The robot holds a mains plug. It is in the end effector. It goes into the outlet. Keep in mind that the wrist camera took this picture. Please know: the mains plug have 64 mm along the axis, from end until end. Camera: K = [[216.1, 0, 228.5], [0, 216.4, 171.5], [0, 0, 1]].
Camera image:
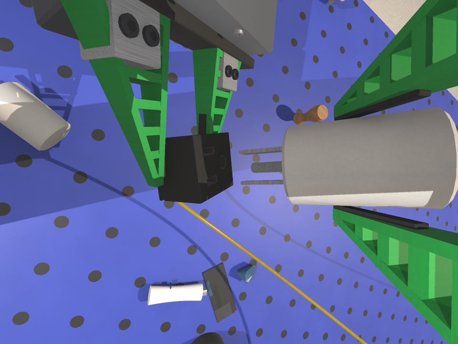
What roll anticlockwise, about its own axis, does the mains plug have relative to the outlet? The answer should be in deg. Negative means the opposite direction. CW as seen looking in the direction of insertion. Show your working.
Across its leading end, its midline runs from (247, 151) to (248, 183)
Matched to the outlet, that would run from (245, 151) to (249, 183)
So it's rolled about 11° clockwise
Answer: -11
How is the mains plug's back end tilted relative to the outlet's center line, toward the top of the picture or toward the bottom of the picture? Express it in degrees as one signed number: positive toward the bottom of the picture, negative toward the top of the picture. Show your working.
Leading end at (247, 167)
50 mm back along its center line: (384, 160)
If it were straight, that would be at (384, 166)
The difference has a component of 5.4 px toward the top of the picture
At about 2.97 px/mm, that's 5.4 / 2.97 = 1.8 mm
Its back end leans asin(1.8 / 50) = 2° that way, so its leading end points toward the bottom of the picture
Answer: -2
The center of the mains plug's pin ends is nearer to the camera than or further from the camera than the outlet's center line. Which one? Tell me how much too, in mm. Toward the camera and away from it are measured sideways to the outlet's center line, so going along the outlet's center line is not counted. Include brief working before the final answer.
Leading end at (247, 167), outlet at (216, 164)
Gap along the axis ≈ 12.2 mm
Pushed straight in, it lands at (223, 168)
Its miss has a component of 6.8 px further from the camera
Scale that way ≈ 1.09 px/mm
Offset = 6.8 / 1.09 = 6.2 mm
Answer: 6.2 mm further
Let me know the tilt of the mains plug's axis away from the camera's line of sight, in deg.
67
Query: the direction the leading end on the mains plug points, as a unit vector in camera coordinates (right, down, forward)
[-0.88, 0.04, 0.47]
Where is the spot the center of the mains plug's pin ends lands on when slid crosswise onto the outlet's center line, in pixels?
(241, 163)
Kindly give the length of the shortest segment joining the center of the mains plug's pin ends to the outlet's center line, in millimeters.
6.6
